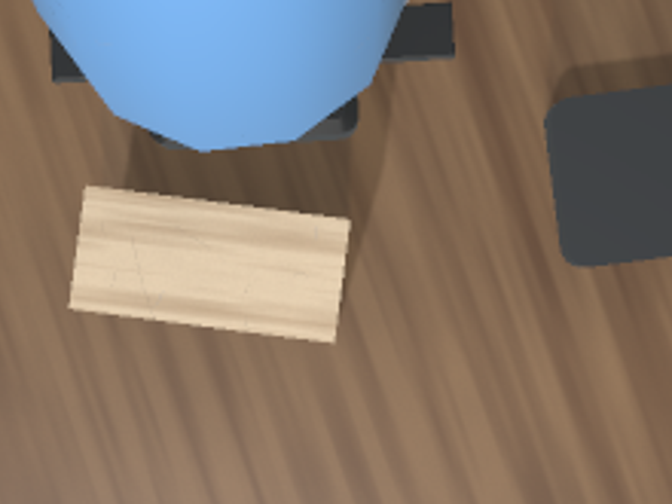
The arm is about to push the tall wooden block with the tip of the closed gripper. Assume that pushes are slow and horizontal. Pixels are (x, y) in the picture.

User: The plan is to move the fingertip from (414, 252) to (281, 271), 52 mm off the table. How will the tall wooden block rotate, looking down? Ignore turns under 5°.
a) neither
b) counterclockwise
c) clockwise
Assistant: a
